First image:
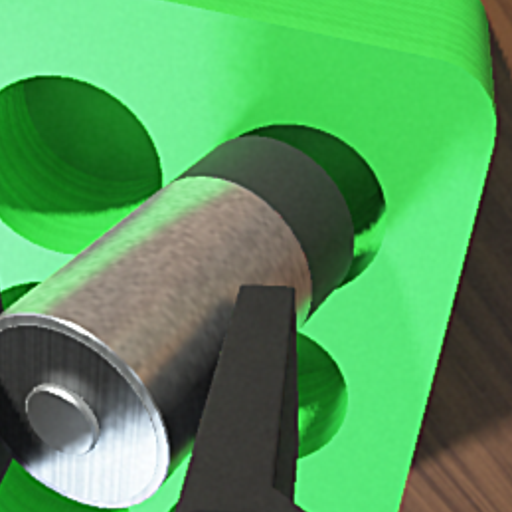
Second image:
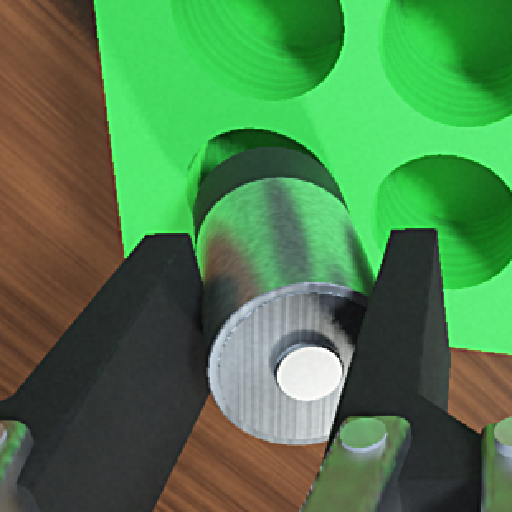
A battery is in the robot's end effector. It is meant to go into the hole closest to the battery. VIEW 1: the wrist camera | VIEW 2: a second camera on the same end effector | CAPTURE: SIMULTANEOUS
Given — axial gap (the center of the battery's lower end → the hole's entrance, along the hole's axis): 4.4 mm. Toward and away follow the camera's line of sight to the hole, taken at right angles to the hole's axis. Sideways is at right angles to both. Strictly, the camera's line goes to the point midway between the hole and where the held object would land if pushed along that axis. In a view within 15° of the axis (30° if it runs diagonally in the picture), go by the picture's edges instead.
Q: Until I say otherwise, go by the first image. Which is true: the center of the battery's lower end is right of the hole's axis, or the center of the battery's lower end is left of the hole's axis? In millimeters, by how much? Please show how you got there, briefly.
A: Tip at (272, 221), hole at (292, 214)
Gap along the axis ≈ 4.4 mm
Pushed straight in, it lands at (276, 208)
Its miss has a component of 17.0 px left
Scale that way ≈ 6.92 px/mm
Offset = 17.0 / 6.92 = 2.5 mm
Answer: left, 2.5 mm
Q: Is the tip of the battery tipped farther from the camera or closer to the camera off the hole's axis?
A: closer
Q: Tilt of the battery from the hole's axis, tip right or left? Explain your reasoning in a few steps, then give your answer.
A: Tip at (272, 221)
50 mm back along its center line: (65, 416)
If it were straight, that would be at (216, 429)
The difference has a component of 152.2 px left
At about 9.3 px/mm, that's 152.2 / 9.3 = 16.4 mm
Its tail end leans asin(16.4 / 50) = 19° that way, so its tip points right
Answer: right
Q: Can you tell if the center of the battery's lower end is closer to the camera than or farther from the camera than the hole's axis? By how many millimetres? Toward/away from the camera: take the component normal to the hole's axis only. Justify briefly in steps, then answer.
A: The first image: tip at (272, 221), hole at (292, 214)
The second image: tip at (271, 216), hole at (263, 200)
Let g be the gap along the axis, d the offset away from the first image's camera, and s the offset to the right in the first image
s ≈ -2.5 mm
In the first image it looks 1.7 mm out along the axis: 0.45 g + 0.89 d + 0.01 s = 1.7
In the second image it looks 1.8 mm out along the axis: 0.53 g - 0.79 d + 0.3 s = 1.8
Solving: g = 4.4 mm, d = -0.3 mm
Answer: closer, 0.3 mm
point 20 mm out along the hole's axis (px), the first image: (275, 281)
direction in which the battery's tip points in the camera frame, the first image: [0.38, -0.54, 0.75]
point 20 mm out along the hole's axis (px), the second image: (231, 257)
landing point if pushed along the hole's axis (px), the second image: (277, 204)
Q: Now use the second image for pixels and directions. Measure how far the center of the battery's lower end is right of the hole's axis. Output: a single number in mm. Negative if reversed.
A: 2.4
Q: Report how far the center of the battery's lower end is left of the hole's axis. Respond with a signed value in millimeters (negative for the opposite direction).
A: -2.4
